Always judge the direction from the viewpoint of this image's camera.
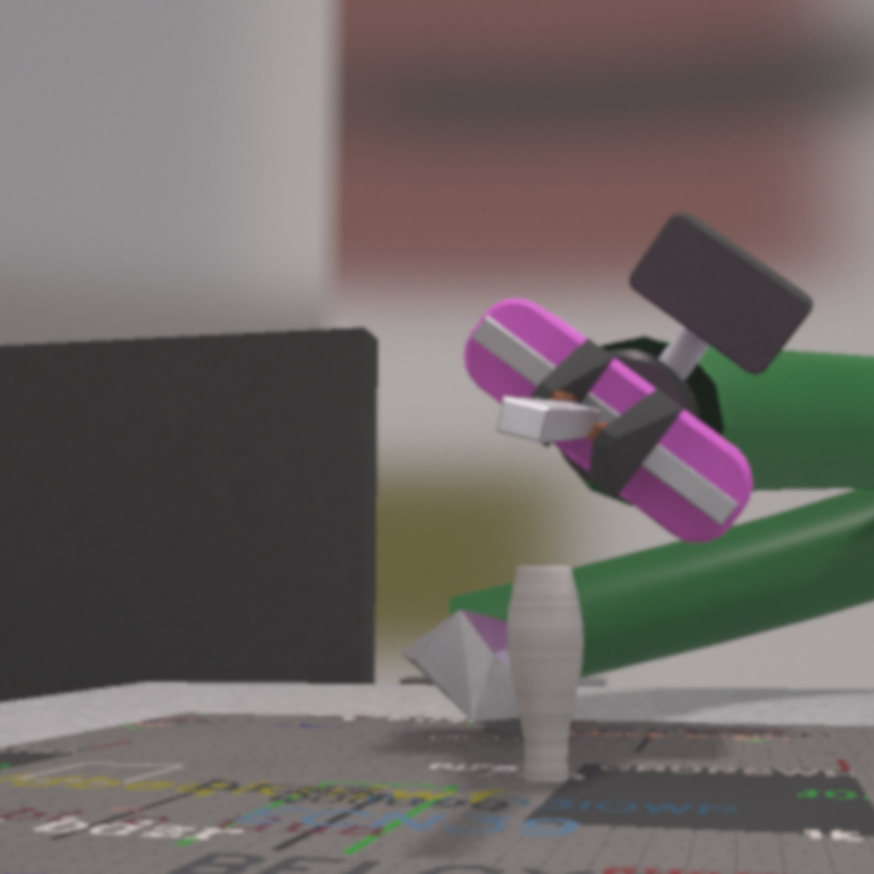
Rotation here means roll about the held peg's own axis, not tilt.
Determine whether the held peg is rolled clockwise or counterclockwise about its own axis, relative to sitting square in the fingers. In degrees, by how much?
23 deg counterclockwise
